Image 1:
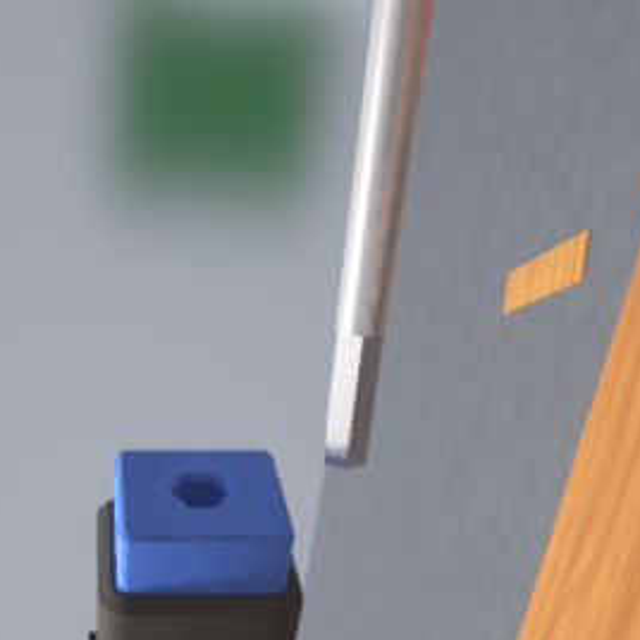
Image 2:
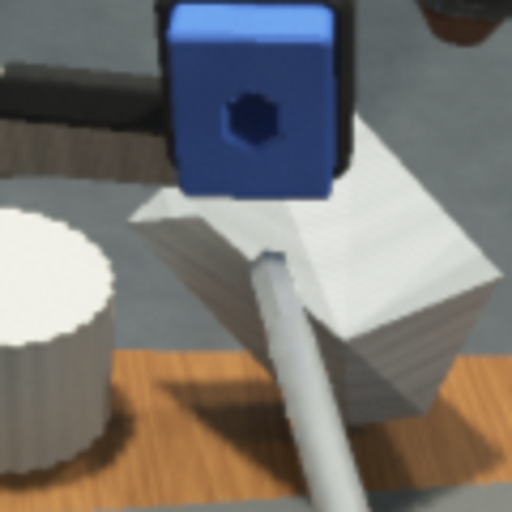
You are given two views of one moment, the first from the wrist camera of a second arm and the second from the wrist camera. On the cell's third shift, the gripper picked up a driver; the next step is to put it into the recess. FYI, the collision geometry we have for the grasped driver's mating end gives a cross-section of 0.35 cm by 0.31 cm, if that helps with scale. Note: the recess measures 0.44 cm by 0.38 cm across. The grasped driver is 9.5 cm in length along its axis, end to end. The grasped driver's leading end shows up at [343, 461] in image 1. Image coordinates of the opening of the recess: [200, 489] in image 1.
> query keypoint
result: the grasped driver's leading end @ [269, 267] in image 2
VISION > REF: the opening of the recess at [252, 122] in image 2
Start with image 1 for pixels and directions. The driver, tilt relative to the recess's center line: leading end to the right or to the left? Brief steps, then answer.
Leading end at [343, 461]
20 mm back along its center line: [381, 179]
If it were straight, that would be at [400, 192]
The difference has a component of 16.9 px to the left
At about 16.03 px/mm, that's 16.9 / 16.03 = 1.1 mm
Its back end leans asin(1.1 / 20) = 3° that way, so its leading end points to the right
Answer: Right

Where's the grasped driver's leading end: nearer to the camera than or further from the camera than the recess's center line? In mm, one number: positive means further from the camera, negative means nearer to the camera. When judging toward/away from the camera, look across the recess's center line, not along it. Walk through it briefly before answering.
Image 1: leading end at [343, 461], recess at [200, 489]
Image 2: leading end at [269, 267], recess at [252, 122]
Let g be the gap along the axis, d the offset away from image 1's camera, and s the offset to the right in image 1
s ≈ 10.4 mm
In image 1 it looks 3.0 mm out along the axis: 0.82 g + 0.57 d - 0.05 s = 3.0
In image 2 it looks 2.8 mm across the axis (right is positive): 1.0 d - 0.07 s = 2.8
Solving: g = 1.8 mm, d = 3.5 mm
Answer: +3.5

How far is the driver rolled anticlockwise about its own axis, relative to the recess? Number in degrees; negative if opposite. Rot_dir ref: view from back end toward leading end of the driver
+19

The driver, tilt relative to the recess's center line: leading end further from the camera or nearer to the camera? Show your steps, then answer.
If it were straight, the driver would be seen about 58° from end-on
It's seen about 69° from end-on
Its back end leans 69 - 58 = 11° further from the camera, so its leading end points nearer to the camera
Answer: Nearer

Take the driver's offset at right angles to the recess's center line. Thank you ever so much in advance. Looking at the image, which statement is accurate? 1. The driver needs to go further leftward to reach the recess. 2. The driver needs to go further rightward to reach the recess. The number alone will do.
1

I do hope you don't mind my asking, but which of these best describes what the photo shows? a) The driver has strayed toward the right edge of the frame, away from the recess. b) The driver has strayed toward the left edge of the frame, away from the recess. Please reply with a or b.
a
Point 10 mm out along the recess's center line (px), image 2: [244, 187]
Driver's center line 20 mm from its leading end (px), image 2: [311, 409]
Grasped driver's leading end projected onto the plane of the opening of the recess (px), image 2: [270, 255]
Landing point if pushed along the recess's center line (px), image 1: [339, 481]

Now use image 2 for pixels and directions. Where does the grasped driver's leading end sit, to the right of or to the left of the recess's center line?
Right

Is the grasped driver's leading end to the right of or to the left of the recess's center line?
Right
